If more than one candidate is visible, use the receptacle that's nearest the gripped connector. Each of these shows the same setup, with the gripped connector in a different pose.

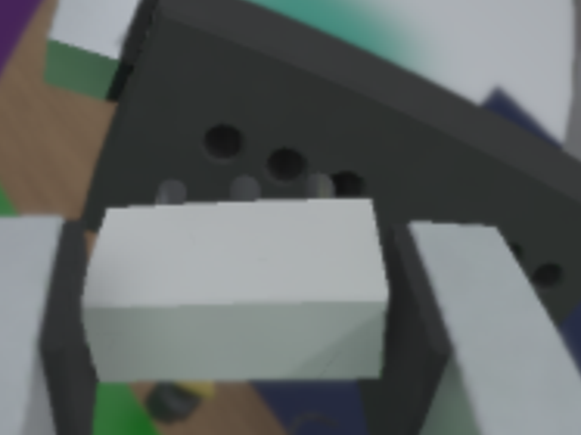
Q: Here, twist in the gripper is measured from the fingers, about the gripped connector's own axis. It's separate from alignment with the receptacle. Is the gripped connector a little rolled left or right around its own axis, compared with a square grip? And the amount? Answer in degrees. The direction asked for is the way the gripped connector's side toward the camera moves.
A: left, 8 degrees
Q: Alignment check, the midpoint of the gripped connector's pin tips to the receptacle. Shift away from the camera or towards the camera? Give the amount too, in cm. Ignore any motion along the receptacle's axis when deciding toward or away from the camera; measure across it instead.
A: away, 0.24 cm
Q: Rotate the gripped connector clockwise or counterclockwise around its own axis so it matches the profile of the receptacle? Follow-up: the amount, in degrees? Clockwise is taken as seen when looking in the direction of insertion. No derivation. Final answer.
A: clockwise, 28 degrees
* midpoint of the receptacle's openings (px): (285,167)

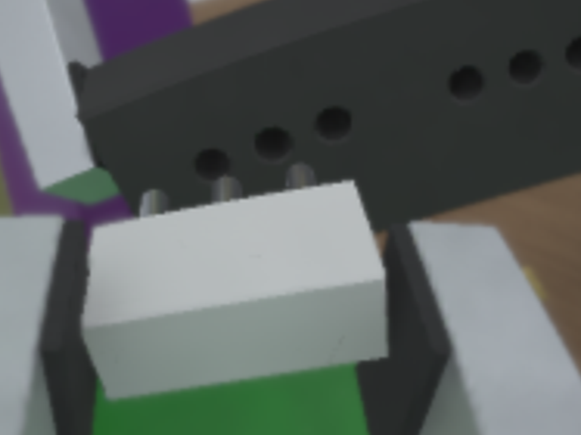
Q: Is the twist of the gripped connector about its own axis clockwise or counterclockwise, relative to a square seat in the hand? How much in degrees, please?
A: counterclockwise, 14 degrees
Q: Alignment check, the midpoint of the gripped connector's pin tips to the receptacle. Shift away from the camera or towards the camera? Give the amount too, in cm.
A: away, 0.22 cm
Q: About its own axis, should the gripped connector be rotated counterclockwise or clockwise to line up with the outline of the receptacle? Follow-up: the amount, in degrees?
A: counterclockwise, 10 degrees
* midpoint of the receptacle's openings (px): (272,146)

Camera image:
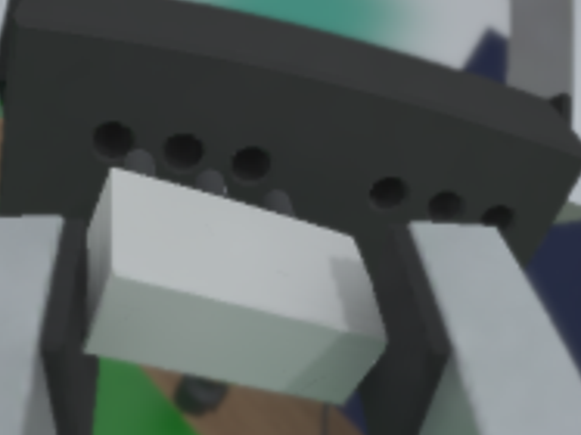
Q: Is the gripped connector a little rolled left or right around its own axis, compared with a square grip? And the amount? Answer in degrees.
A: right, 21 degrees
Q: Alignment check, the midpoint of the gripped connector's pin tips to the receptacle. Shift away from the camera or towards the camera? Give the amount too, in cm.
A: towards, 0.09 cm
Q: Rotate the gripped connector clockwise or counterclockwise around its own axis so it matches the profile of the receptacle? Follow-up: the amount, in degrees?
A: counterclockwise, 9 degrees
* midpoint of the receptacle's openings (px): (183,154)

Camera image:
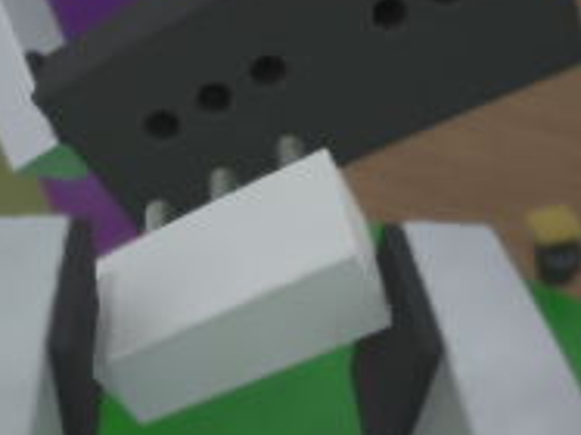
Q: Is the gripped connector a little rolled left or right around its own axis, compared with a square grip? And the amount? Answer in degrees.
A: left, 32 degrees
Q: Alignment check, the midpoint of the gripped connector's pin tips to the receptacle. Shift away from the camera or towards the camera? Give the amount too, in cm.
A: away, 0.05 cm
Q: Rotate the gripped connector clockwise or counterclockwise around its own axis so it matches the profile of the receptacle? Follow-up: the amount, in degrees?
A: 0 degrees
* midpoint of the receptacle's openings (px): (215,100)

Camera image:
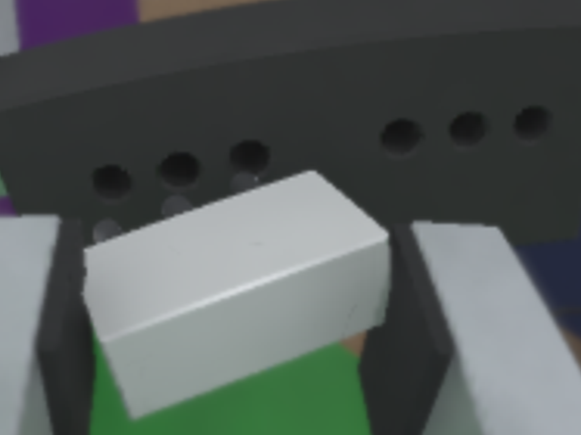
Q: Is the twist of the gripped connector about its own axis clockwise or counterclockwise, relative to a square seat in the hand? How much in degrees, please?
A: counterclockwise, 14 degrees
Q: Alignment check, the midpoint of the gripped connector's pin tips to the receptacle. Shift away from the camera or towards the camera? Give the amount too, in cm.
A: towards, 0.18 cm
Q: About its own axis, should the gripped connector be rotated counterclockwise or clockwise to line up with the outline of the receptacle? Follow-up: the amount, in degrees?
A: 0 degrees
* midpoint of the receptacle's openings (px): (180,172)

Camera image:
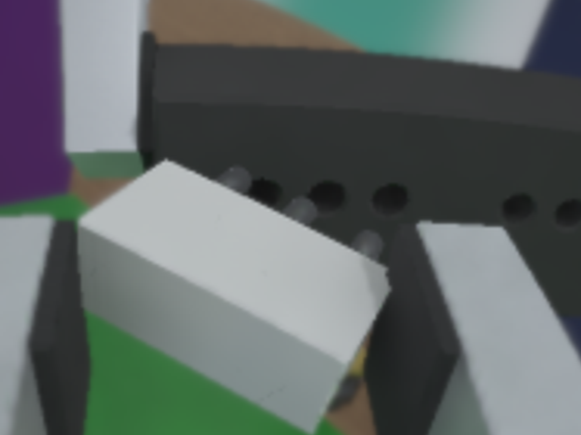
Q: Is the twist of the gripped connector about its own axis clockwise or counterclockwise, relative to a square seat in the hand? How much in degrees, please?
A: clockwise, 13 degrees
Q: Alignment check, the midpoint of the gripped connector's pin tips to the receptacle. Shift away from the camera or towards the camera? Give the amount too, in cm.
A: away, 0.46 cm
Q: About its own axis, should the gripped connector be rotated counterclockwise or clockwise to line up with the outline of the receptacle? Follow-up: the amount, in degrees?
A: counterclockwise, 11 degrees
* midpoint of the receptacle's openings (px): (326,199)

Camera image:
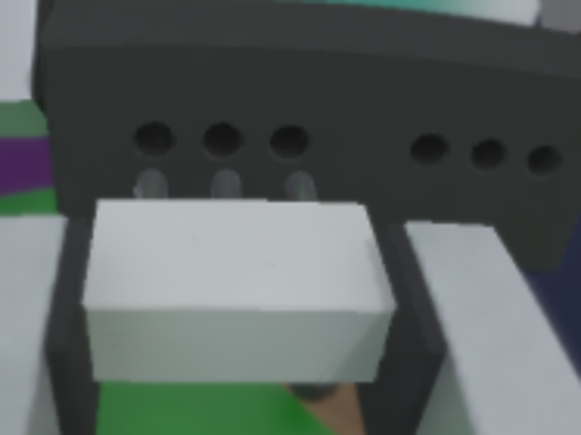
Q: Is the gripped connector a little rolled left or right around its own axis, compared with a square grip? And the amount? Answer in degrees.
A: 0 degrees
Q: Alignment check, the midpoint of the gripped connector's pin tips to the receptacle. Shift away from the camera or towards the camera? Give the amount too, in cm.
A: 0.00 cm
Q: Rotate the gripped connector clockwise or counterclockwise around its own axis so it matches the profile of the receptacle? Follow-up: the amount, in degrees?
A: 0 degrees
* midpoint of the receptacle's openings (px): (222,142)

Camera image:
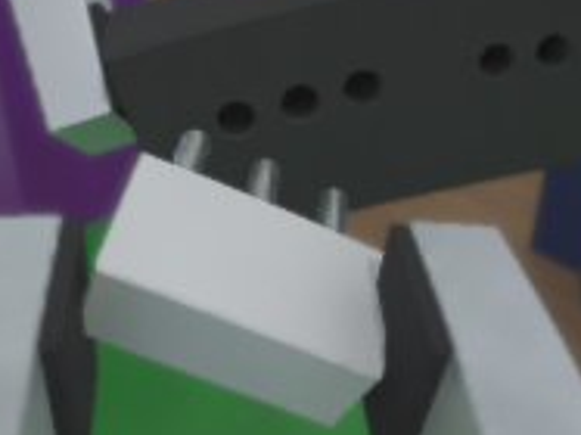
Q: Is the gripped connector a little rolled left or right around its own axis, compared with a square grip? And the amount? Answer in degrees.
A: right, 18 degrees
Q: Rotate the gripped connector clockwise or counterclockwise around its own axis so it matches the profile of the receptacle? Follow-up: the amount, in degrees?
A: counterclockwise, 36 degrees
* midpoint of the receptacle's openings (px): (300,104)
